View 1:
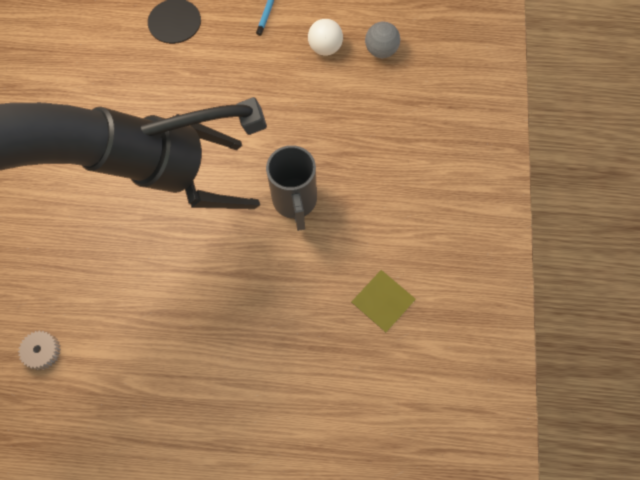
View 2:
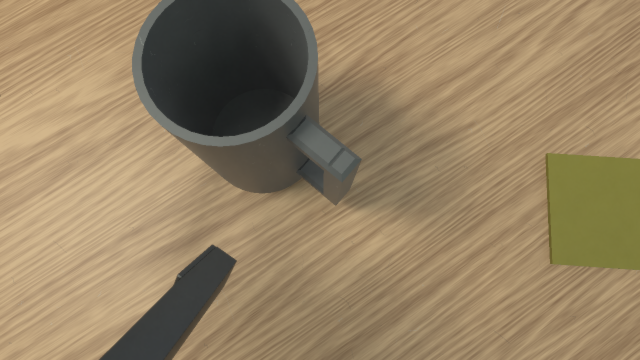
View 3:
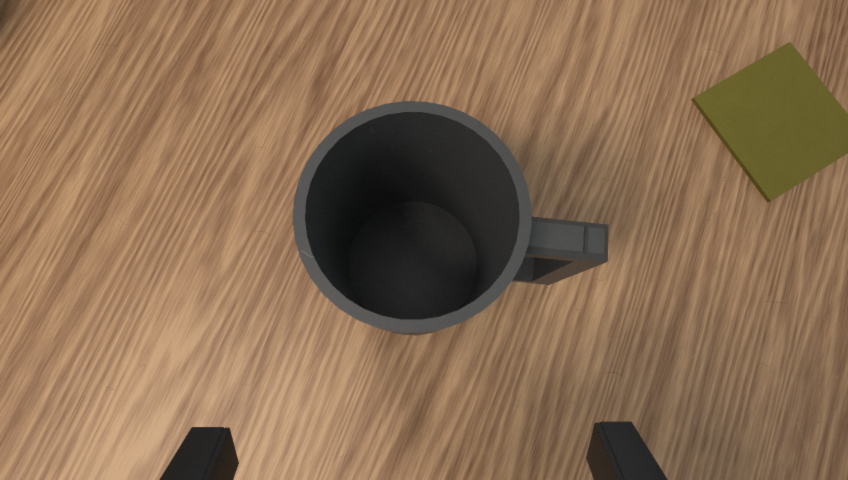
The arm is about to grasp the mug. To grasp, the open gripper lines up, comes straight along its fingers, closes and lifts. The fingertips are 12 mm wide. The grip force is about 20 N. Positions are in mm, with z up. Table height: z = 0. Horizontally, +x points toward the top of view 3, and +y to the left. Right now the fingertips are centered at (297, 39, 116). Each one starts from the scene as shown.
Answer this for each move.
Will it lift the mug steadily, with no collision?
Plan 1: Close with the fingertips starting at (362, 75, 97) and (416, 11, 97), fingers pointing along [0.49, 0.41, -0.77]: No
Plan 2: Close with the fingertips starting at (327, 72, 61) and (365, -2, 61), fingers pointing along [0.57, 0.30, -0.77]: No
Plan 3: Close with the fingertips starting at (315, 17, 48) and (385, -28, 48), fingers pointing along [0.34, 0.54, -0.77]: Yes
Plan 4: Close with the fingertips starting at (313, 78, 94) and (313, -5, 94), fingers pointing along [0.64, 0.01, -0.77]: No
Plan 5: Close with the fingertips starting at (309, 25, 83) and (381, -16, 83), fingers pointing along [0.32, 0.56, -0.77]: Yes
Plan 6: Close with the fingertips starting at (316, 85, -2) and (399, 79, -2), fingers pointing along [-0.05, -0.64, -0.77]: No
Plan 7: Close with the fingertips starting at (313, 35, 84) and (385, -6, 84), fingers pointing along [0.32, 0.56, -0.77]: Yes
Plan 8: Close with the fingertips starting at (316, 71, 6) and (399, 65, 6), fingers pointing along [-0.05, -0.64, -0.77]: No
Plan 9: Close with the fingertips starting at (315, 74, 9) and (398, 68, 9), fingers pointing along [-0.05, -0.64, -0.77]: No
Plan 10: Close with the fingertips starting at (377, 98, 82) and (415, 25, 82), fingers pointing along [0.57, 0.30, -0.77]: No
